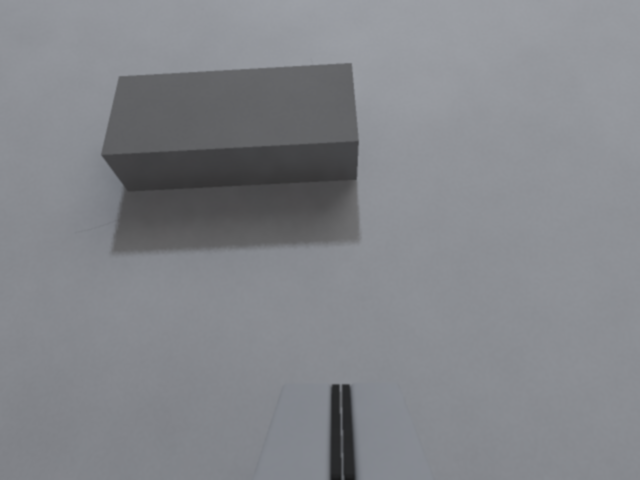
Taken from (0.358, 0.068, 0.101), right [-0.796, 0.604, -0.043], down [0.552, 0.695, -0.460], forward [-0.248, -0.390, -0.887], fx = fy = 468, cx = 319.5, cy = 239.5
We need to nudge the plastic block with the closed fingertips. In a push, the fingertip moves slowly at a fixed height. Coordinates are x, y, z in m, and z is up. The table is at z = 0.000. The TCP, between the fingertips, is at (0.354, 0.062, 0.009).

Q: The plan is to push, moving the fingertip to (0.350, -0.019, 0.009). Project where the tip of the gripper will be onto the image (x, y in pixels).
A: (150, 146)

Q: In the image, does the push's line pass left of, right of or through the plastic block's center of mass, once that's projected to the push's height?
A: Left of it

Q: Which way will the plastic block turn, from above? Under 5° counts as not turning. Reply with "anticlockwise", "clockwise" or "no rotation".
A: clockwise

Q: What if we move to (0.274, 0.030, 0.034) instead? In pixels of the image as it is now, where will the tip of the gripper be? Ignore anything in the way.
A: (553, 32)

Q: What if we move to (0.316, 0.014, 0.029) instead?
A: (341, 104)

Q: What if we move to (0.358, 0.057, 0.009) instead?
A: (305, 427)

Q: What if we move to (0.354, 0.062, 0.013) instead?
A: (341, 435)

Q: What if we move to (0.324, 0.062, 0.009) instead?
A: (458, 339)
